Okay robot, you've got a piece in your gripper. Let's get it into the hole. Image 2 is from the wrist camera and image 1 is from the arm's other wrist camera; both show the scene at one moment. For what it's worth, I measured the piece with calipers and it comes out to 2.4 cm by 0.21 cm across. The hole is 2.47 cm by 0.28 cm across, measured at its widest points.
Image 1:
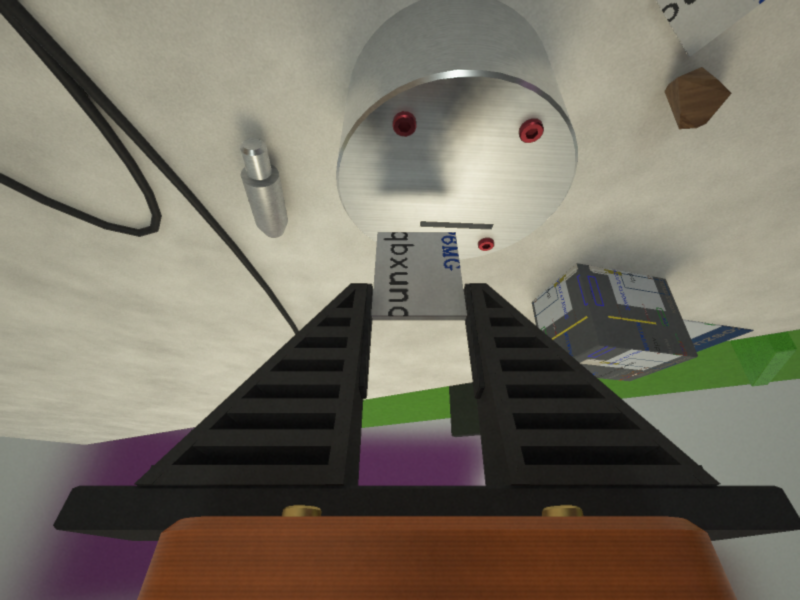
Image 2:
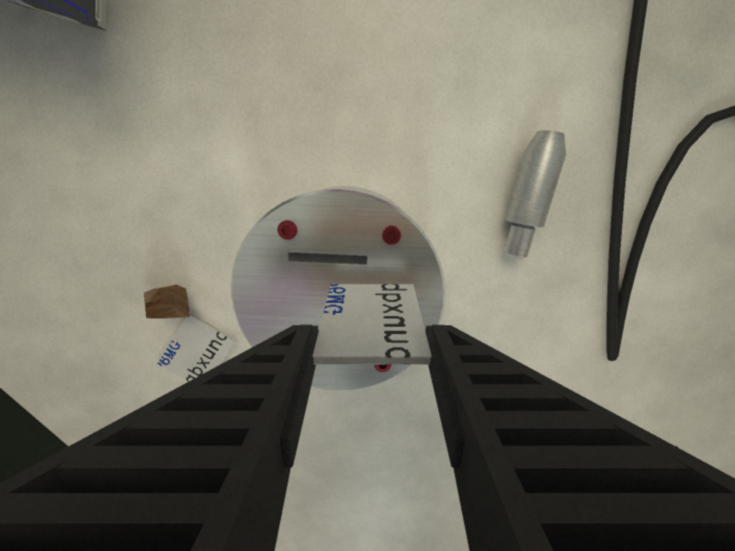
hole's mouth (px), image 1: (456, 225)
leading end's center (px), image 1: (416, 234)
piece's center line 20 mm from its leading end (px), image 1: (417, 282)
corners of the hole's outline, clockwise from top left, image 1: (420, 221), (493, 224), (491, 229), (419, 226)
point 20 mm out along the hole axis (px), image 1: (460, 274)
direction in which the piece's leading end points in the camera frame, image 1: [0.00, -0.78, 0.62]
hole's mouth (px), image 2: (327, 258)
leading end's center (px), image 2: (372, 287)
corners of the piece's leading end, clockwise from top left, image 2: (330, 284), (413, 284), (413, 290), (331, 290)
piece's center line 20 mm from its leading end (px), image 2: (372, 326)
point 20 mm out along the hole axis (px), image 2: (318, 277)
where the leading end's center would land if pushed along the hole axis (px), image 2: (371, 277)
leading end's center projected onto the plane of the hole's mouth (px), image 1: (416, 211)

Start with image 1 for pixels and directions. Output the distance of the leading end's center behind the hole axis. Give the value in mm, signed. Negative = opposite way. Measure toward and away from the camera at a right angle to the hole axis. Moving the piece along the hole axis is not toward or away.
-8

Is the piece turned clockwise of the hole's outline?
No.

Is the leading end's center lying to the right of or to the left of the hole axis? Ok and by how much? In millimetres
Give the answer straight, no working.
13 mm left

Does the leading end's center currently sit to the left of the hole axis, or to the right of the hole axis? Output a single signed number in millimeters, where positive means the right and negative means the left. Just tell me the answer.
-13

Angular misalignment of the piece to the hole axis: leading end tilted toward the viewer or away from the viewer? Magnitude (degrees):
8.9° away

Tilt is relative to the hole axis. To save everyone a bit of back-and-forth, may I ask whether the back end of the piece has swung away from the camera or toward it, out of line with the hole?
Toward

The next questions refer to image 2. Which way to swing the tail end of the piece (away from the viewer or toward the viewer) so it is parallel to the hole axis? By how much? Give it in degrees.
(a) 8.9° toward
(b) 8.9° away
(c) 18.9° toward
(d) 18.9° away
a
